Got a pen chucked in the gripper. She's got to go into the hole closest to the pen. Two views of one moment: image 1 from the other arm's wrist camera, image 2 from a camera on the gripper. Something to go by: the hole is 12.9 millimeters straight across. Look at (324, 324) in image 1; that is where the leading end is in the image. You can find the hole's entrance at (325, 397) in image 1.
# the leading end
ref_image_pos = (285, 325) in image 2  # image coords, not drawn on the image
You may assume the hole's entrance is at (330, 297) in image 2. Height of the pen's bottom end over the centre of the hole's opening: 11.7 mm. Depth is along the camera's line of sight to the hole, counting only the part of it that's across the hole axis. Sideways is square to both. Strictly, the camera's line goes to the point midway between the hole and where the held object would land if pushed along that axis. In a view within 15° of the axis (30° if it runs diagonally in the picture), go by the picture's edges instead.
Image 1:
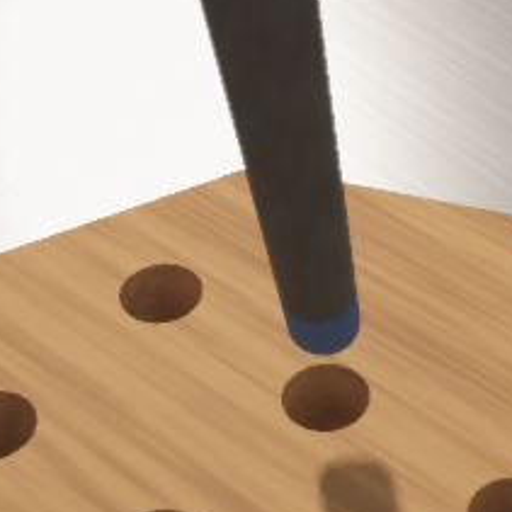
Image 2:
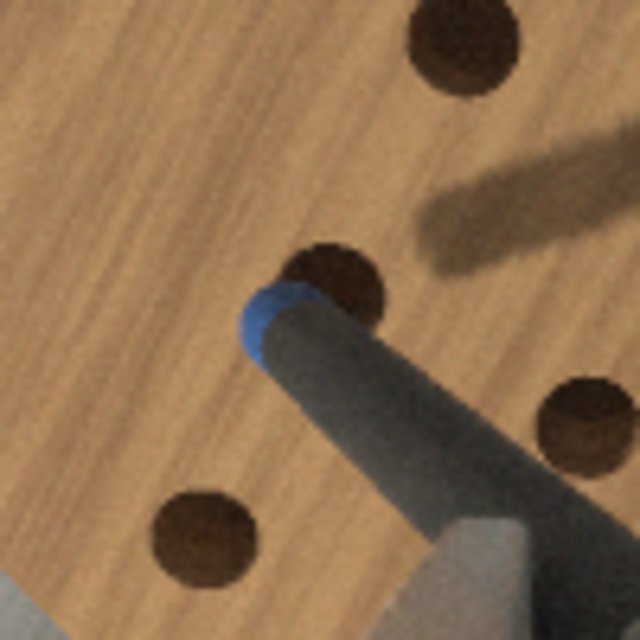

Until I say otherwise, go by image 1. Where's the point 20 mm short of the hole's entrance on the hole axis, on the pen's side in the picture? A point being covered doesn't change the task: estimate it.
(318, 300)
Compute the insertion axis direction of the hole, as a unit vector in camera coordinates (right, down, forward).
[-0.01, 0.62, 0.79]
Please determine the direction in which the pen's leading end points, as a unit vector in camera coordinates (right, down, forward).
[0.00, 0.31, 0.95]
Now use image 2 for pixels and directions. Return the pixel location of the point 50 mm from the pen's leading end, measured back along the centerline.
(401, 428)
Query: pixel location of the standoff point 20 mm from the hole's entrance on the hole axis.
(305, 340)
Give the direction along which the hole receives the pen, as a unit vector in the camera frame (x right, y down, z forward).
[-0.08, -0.27, 0.96]
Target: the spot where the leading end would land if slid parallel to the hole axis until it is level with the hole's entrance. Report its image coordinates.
(300, 300)
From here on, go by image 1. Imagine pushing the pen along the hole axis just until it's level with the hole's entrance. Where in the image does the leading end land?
(328, 379)
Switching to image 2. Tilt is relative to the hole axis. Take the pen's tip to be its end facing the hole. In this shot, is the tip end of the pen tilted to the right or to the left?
It's tilted to the left.
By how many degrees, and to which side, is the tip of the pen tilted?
15° to the left
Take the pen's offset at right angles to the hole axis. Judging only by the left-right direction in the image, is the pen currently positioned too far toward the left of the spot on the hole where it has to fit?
Yes
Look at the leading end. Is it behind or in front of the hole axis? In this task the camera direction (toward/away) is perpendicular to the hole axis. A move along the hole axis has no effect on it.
Behind
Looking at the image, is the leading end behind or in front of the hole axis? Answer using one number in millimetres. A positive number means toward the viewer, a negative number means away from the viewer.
-2.1
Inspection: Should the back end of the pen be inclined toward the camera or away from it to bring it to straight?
The back end should be inclined 13° away from the camera.
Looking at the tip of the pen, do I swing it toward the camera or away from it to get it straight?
Toward
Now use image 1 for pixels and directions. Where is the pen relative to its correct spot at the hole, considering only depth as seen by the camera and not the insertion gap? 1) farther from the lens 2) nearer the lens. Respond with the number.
1
